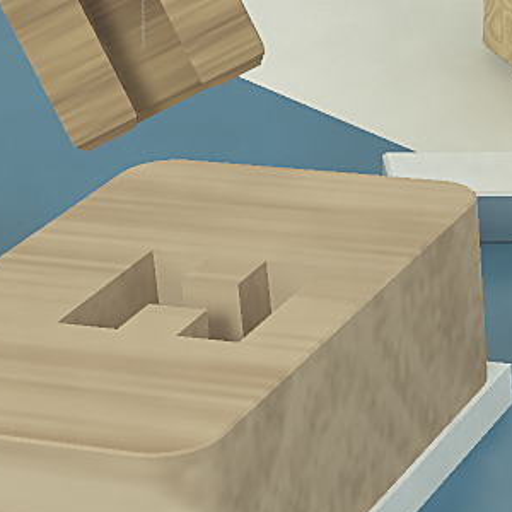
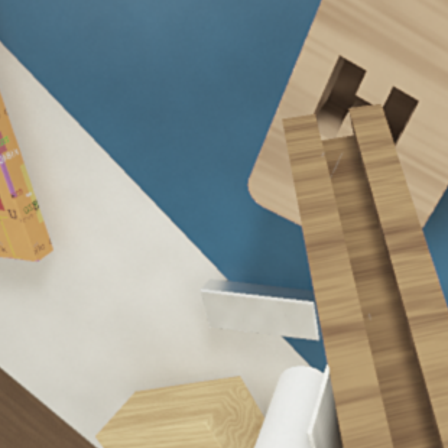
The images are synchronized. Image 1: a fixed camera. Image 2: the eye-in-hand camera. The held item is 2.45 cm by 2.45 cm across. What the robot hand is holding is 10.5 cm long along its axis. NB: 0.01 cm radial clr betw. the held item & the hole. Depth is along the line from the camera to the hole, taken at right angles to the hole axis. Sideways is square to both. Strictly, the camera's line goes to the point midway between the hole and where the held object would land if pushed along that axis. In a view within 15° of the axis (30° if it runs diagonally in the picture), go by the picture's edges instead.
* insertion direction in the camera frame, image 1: [0.07, 0.89, 0.45]
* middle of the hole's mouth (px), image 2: [362, 114]
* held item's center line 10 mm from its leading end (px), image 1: [137, 26]
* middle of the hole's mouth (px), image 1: [193, 294]
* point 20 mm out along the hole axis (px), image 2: [345, 142]
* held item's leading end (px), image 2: [339, 147]
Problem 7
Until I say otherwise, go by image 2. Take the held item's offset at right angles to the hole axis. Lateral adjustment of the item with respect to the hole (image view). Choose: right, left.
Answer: Right
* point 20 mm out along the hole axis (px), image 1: [176, 139]
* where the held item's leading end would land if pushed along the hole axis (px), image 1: [198, 295]
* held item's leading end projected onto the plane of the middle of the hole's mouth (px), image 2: [360, 111]
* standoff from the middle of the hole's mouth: 24.9 mm
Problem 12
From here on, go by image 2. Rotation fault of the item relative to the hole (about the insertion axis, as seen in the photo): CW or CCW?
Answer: CCW
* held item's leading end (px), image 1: [176, 102]
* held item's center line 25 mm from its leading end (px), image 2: [355, 211]
